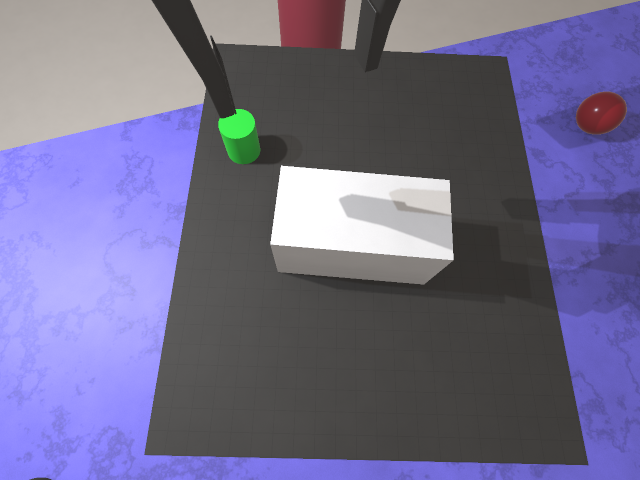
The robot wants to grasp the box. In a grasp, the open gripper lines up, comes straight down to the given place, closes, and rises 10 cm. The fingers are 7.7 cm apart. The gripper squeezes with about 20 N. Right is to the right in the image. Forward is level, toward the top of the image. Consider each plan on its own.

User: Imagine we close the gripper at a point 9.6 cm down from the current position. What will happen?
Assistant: It slips out as the fingers close.

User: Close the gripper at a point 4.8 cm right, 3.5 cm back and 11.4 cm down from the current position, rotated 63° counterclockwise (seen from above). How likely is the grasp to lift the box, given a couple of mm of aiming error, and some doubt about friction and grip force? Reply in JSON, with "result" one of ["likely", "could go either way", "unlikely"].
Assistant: {"result": "likely"}

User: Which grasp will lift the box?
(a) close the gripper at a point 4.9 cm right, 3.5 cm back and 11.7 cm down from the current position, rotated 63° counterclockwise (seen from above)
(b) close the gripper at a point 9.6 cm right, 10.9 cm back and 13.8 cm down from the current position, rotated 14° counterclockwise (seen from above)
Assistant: (a)

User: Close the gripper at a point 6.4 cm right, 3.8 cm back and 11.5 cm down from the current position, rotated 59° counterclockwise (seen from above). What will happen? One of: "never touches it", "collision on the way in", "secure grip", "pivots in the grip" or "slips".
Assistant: secure grip

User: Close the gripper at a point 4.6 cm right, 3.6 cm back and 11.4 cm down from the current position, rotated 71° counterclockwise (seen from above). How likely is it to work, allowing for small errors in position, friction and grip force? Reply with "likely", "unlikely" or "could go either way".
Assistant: likely

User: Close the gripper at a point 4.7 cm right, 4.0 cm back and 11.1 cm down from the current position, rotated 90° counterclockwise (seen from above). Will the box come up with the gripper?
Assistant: No
